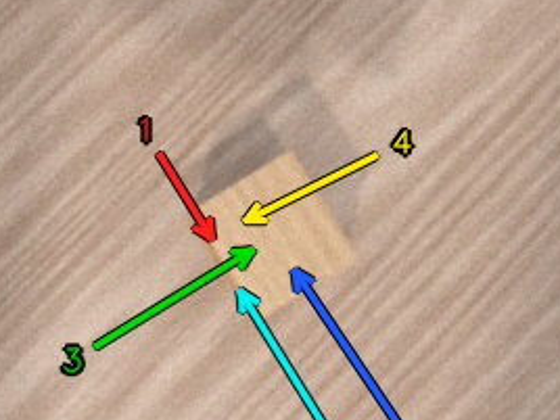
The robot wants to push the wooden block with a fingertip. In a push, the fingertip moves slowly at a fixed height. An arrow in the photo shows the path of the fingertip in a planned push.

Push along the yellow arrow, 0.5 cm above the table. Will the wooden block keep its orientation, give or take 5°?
No.
